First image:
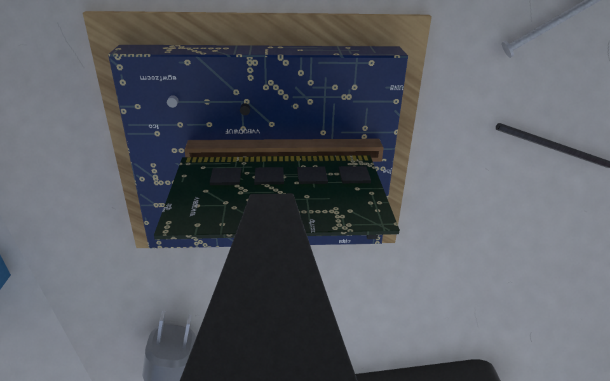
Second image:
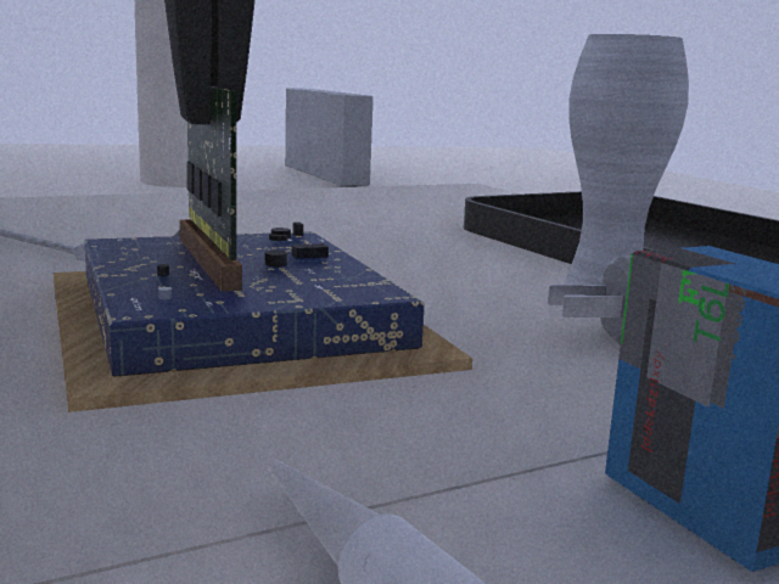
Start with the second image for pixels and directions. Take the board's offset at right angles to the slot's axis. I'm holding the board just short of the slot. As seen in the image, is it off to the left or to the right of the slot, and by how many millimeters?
To the right, 1 mm
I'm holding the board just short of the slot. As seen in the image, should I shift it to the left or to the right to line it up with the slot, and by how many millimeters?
To the left, 1 mm
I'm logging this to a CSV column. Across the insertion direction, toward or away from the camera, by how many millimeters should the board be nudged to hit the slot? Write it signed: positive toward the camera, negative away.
-3
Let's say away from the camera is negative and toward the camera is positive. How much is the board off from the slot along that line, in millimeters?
+3 mm
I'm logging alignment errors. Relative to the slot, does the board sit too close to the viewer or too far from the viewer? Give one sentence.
It sits too close to the viewer.
